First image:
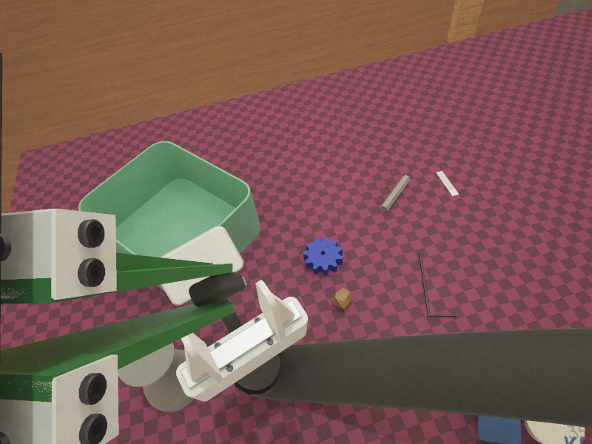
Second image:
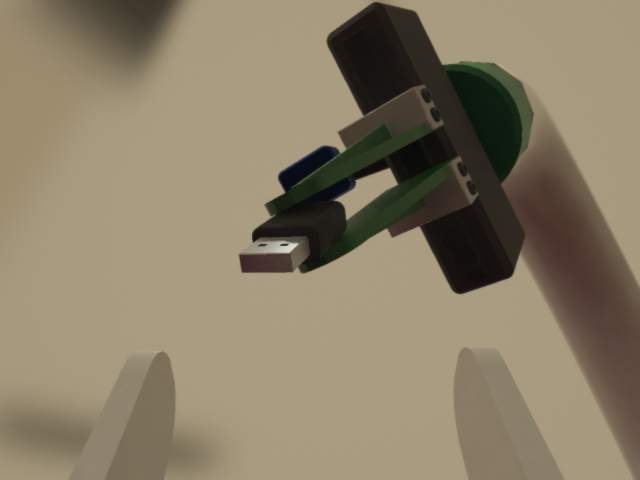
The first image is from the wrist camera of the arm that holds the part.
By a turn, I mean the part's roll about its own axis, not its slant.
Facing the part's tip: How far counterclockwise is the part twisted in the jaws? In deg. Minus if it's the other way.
-23
